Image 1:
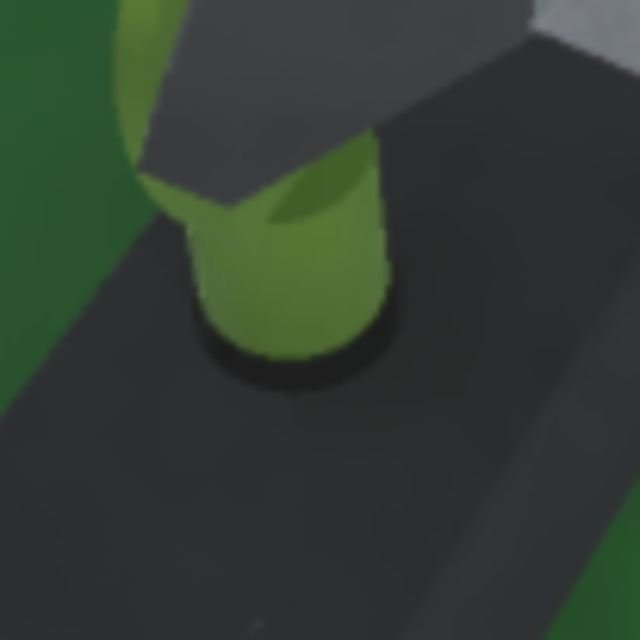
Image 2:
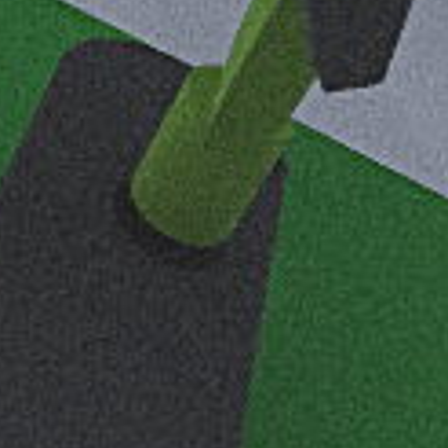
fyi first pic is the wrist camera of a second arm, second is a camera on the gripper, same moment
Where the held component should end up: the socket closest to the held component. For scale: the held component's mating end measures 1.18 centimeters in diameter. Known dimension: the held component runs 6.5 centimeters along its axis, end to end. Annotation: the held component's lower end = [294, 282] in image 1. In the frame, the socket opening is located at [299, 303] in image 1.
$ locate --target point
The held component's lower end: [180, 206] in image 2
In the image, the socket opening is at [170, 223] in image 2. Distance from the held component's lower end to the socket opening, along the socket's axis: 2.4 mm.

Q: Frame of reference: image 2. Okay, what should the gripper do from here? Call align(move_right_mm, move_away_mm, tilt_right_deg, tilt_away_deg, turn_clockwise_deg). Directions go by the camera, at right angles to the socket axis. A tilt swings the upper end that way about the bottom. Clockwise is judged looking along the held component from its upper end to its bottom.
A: align(0.0, -0.1, 0, 0, 0)
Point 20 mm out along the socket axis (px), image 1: [269, 106]
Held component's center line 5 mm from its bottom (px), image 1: [287, 236]
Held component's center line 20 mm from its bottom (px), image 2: [268, 58]
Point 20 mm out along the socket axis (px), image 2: [256, 78]
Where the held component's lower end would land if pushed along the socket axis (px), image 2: [171, 222]
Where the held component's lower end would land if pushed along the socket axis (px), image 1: [297, 304]
